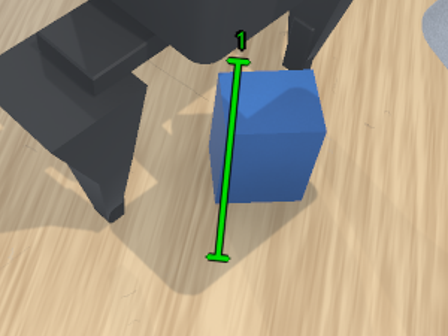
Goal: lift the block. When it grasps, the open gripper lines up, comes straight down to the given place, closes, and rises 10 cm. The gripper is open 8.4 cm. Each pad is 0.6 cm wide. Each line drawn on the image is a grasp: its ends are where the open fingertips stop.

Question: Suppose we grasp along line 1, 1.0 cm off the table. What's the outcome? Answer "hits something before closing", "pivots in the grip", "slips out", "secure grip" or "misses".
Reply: secure grip
